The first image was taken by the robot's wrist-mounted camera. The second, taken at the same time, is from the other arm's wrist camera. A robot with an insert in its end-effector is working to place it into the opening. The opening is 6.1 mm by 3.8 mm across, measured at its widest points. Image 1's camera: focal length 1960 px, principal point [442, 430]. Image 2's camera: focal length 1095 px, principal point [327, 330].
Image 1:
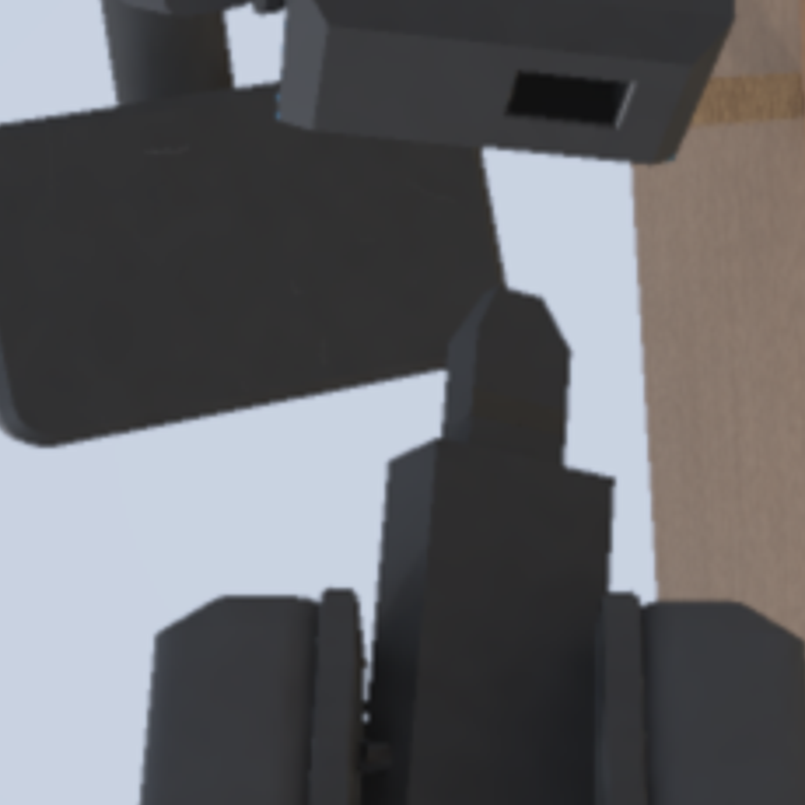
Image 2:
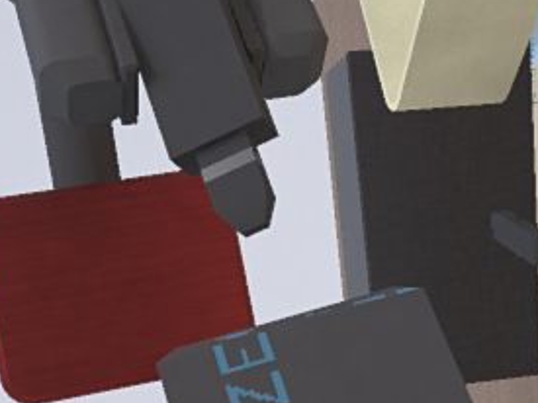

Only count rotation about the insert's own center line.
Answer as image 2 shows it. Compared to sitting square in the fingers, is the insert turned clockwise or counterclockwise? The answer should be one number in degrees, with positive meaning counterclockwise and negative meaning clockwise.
29
